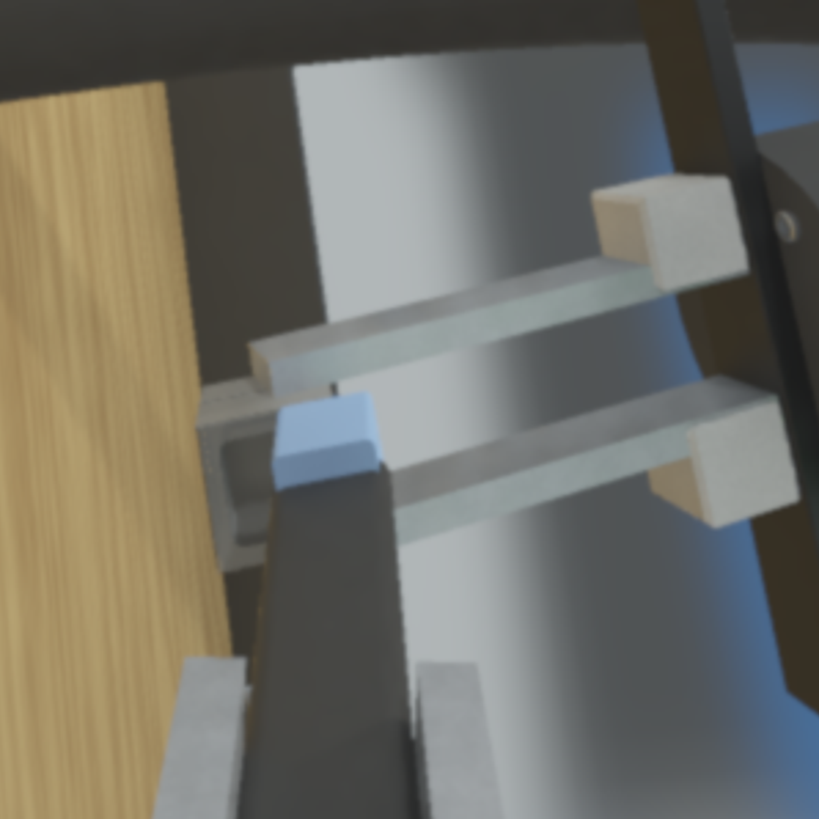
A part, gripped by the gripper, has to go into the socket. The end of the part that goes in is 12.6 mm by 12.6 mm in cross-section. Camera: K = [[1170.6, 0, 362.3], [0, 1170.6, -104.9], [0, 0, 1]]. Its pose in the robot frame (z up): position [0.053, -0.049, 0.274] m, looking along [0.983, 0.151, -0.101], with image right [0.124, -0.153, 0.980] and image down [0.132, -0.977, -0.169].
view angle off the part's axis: 25°
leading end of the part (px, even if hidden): (332, 443)
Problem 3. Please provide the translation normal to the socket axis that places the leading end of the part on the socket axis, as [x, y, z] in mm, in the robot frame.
[-1.8, -7.5, -8.3]
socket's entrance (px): (275, 485)
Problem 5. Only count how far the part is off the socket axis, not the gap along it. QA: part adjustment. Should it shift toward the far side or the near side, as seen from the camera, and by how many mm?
Far side, 7.7 mm
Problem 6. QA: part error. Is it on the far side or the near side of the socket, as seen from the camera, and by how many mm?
Near side, 7.7 mm
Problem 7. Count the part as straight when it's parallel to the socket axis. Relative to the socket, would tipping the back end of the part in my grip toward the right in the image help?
Yes
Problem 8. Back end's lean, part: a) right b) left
b
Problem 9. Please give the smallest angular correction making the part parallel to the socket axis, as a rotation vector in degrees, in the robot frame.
[-2, 5, -9]
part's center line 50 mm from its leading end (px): (328, 707)
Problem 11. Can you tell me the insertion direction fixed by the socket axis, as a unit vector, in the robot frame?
[0.98, 0.00, -0.21]
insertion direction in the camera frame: [-0.09, 0.17, 0.98]
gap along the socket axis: 12.4 mm
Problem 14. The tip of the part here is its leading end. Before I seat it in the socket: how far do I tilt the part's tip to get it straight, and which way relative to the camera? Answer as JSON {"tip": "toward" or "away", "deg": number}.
{"tip": "away", "deg": 9}
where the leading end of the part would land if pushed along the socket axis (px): (327, 418)
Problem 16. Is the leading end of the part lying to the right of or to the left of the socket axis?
right
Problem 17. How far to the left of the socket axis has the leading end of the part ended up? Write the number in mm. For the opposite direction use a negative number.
-8.3
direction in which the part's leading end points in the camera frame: [-0.02, -0.01, 1.00]
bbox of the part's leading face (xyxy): [279, 390, 385, 496]
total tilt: 11°
